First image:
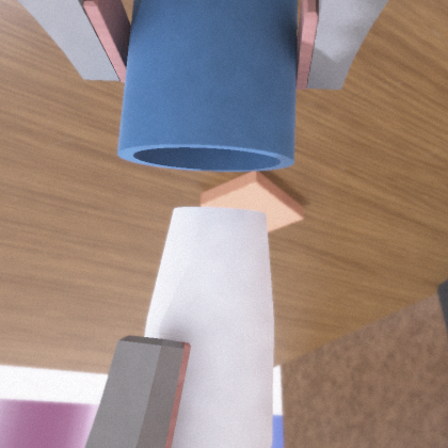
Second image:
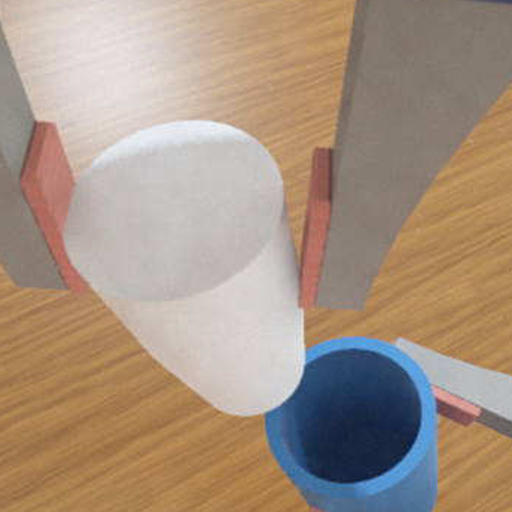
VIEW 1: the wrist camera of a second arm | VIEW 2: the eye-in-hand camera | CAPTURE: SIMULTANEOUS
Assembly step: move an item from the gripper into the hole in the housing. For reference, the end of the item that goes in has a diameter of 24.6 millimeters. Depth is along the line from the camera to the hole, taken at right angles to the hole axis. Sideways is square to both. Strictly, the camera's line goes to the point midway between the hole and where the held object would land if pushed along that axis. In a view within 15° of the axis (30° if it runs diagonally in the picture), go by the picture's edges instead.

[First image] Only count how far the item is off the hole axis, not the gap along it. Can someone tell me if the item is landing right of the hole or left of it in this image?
It's landing right of it.
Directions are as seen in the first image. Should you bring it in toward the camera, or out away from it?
In toward the camera
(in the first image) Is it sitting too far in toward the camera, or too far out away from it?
Too far out away from it
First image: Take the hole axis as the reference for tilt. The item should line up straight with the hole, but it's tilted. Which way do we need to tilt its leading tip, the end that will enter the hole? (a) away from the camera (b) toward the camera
b
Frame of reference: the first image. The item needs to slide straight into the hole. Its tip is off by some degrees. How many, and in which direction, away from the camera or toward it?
2.3 degrees, away from the camera.
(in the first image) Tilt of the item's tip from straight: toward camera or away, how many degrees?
Away, 2.3°
